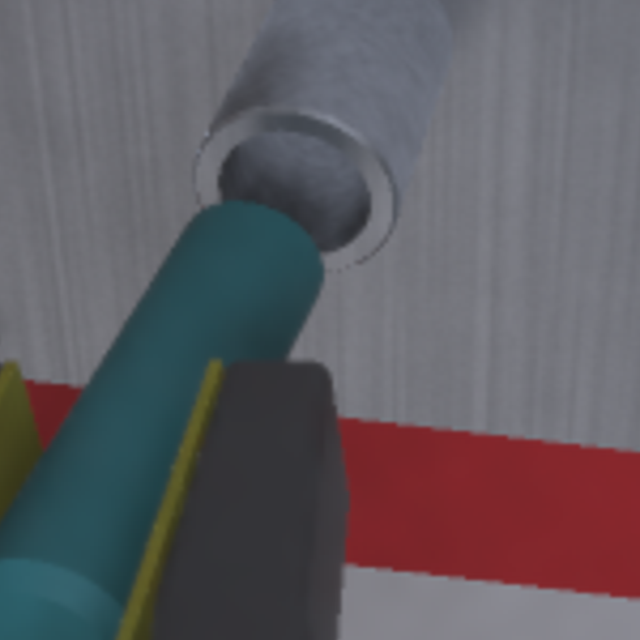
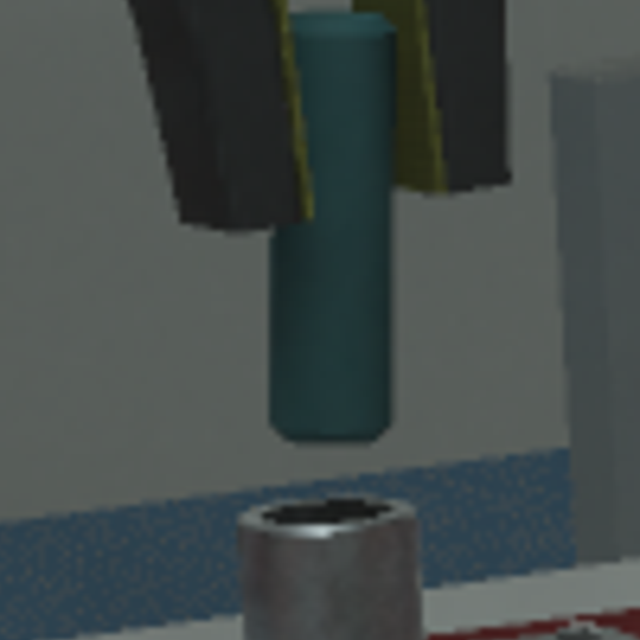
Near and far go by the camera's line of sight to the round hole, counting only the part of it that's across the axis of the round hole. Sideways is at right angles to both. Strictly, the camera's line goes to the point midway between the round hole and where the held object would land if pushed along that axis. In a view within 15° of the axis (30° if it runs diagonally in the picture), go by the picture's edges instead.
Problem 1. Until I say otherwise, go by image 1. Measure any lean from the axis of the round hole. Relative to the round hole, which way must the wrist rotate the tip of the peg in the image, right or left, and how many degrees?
Left, 4.0 degrees
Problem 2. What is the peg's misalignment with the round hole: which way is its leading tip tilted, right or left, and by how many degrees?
Right, 4.0 degrees
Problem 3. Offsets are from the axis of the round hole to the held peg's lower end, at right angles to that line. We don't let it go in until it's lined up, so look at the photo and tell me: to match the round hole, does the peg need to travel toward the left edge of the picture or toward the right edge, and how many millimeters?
Toward the right edge, 1 mm
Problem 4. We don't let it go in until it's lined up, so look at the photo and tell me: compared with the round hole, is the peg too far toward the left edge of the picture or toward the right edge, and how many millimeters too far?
Toward the left edge, 1 mm
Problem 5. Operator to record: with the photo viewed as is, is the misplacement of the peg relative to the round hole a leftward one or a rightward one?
Leftward
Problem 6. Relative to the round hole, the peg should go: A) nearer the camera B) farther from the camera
A
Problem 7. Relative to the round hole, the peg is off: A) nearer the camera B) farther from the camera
B
